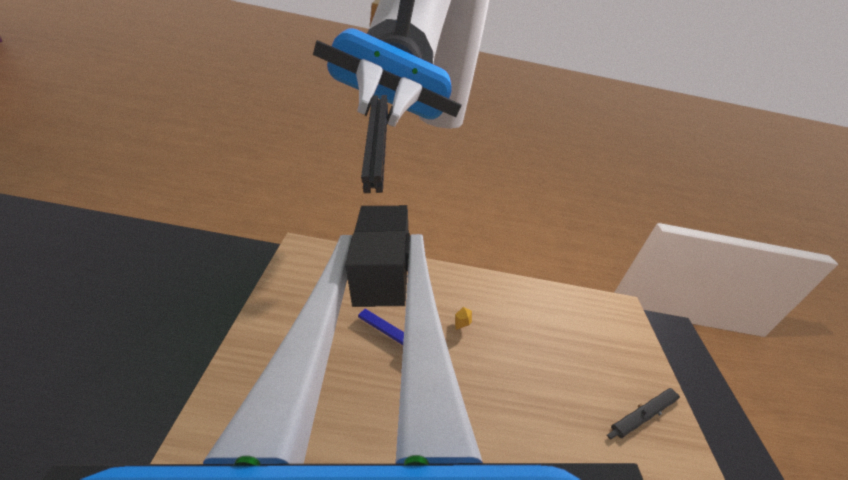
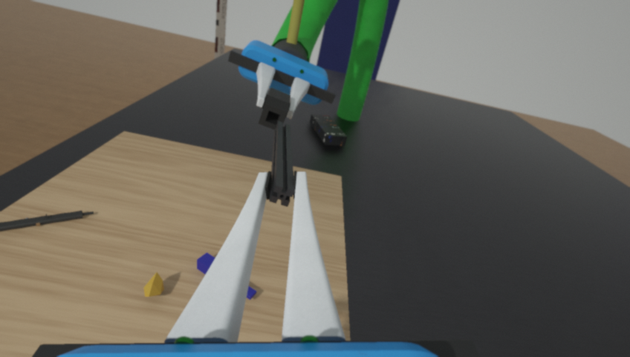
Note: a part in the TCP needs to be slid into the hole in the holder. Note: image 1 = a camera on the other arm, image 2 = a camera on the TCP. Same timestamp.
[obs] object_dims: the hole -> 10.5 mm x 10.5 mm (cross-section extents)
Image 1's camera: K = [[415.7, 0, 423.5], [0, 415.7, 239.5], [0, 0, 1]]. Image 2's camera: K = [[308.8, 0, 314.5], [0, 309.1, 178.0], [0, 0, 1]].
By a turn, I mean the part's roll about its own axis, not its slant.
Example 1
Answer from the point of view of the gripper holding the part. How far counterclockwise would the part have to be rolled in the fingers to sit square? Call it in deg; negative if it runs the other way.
25

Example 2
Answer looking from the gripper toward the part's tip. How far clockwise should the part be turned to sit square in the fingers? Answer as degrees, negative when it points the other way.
-25

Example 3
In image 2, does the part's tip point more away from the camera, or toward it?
Away

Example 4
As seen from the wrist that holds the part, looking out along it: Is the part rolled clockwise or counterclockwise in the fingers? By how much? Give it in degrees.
Clockwise, 25°
